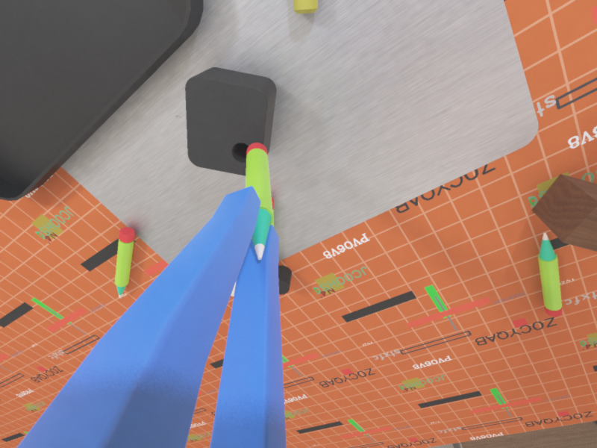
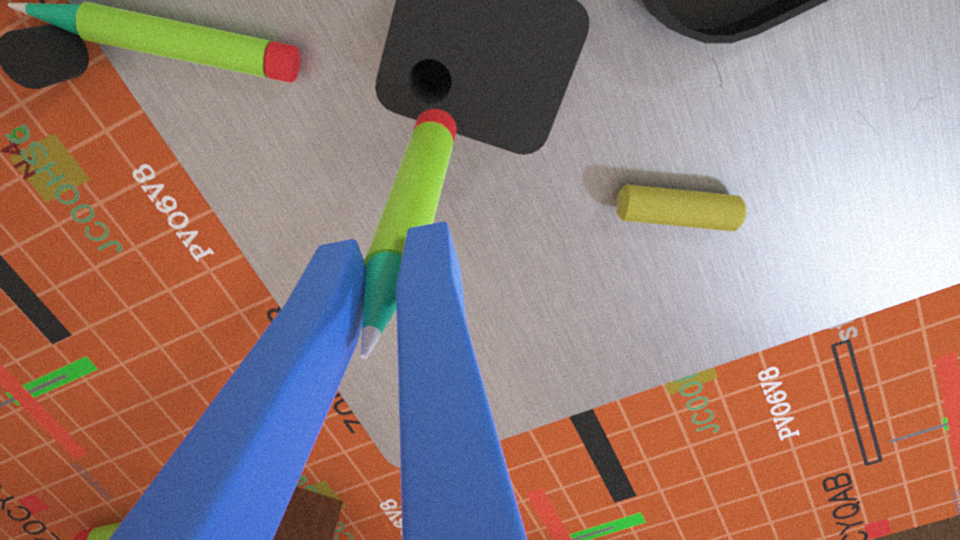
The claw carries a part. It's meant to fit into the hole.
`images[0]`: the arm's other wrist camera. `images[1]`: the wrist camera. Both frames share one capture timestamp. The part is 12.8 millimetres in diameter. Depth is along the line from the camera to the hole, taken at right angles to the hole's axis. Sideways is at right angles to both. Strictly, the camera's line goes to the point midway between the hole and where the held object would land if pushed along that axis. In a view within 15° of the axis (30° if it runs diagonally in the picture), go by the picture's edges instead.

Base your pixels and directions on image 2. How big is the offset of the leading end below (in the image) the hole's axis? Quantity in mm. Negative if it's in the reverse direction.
12
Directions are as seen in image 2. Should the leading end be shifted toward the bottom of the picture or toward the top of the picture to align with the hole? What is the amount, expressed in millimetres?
12 mm up
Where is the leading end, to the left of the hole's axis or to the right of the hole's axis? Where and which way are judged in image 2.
Right
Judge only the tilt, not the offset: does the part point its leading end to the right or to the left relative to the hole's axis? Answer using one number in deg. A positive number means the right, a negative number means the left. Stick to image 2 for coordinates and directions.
4
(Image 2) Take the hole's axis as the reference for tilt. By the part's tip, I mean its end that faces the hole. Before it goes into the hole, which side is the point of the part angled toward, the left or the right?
It's angled toward the right.
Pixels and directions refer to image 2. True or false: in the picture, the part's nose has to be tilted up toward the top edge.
False
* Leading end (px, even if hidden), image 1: [257, 151]
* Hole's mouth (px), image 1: [242, 152]
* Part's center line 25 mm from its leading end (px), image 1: [257, 169]
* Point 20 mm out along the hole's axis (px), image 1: [234, 165]
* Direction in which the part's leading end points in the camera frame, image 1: [-0.11, -0.59, 0.80]
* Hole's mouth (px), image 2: [430, 81]
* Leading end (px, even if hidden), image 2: [436, 126]
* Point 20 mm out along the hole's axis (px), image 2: [423, 94]
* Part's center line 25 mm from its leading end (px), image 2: [424, 166]
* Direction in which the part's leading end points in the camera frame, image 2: [0.09, -0.62, 0.78]
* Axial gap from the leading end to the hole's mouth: 8 mm
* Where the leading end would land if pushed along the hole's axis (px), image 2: [438, 120]
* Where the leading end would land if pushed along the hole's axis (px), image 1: [259, 147]
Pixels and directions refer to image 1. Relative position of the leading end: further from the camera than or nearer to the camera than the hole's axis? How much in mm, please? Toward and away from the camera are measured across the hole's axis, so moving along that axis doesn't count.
10 mm nearer
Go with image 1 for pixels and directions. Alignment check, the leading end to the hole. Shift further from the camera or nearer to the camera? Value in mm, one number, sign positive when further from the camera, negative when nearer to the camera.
10
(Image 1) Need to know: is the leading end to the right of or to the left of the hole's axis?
Right
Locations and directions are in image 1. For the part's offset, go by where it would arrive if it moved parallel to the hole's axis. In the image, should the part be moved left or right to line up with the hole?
Left
